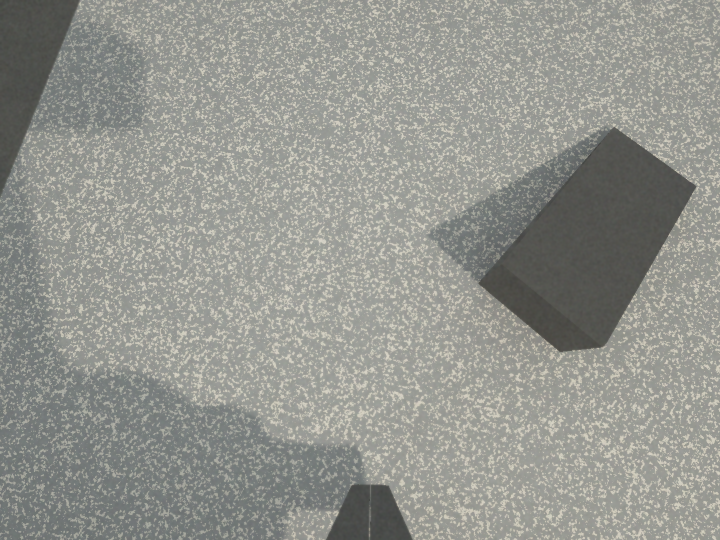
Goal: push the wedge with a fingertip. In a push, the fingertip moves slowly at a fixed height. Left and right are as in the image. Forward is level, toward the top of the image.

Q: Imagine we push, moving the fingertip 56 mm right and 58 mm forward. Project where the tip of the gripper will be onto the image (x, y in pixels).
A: (541, 298)

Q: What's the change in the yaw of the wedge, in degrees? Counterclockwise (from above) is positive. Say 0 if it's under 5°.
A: 0
